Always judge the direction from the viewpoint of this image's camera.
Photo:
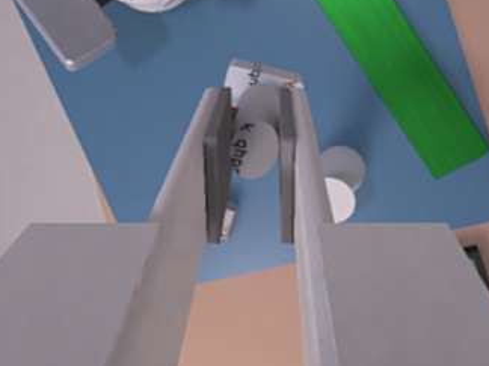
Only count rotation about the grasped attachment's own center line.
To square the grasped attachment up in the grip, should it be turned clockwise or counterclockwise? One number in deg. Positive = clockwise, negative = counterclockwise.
-14.3
